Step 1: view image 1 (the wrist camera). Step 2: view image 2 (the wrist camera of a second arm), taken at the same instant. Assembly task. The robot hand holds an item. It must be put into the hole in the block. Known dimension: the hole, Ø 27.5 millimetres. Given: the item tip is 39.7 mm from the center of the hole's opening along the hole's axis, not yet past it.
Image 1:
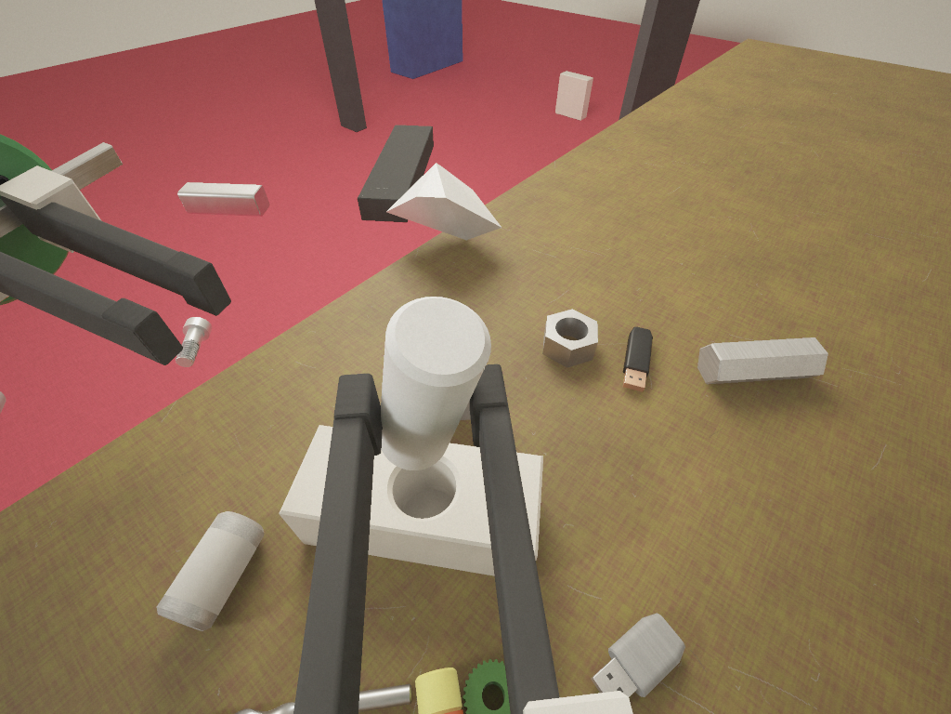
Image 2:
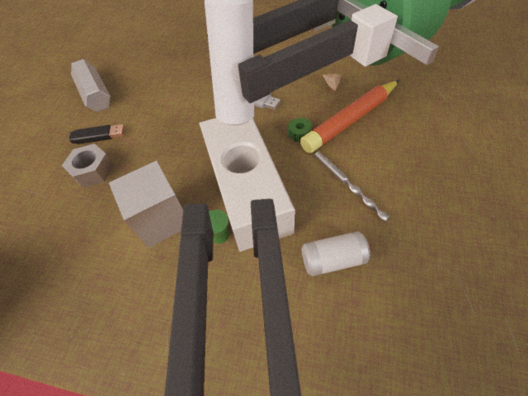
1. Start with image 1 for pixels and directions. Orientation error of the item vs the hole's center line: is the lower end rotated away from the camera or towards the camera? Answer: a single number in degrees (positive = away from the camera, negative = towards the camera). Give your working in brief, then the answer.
Lower end at (413, 437)
50 mm back along its center line: (430, 372)
If it were straight, that would be at (395, 342)
The difference has a component of 31.4 px towards the camera
At about 2.76 px/mm, that's 31.4 / 2.76 = 11.4 mm
Its rear end leans asin(11.4 / 50) = 13° that way, so its lower end points away from the camera
Final answer: 13
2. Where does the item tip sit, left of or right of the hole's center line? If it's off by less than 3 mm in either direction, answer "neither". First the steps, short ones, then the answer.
Lower end at (413, 437), hole at (424, 485)
Gap along the axis ≈ 39.7 mm
Pushed straight in, it lands at (423, 486)
Its miss has a component of 1.2 px left
Scale that way ≈ 2.38 px/mm
Offset = 1.2 / 2.38 = 0.5 mm
Final answer: neither
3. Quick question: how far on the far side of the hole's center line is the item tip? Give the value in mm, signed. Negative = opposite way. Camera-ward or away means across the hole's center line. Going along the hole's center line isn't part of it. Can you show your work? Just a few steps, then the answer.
Image 1: lower end at (413, 437), hole at (424, 485)
Image 2: lower end at (235, 117), hole at (241, 157)
Let g be the gap along the axis, d the offset away from image 1's camera, and s the offset to the right in image 1
s ≈ -0.5 mm
In image 1 it looks 16.8 mm out along the axis: 0.44 g + 0.9 d = 16.8
In image 2 it looks 25.9 mm out along the axis: 0.65 g - 0.39 d + 0.65 s = 25.9
Solving: g = 39.9 mm, d = -0.8 mm
Final answer: -0.8
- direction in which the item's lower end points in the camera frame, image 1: [-0.20, 0.50, 0.84]
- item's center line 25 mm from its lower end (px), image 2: (233, 79)
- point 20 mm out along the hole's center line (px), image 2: (237, 138)
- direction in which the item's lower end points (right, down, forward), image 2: [-0.01, 0.76, 0.65]
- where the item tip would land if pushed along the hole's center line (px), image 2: (242, 157)
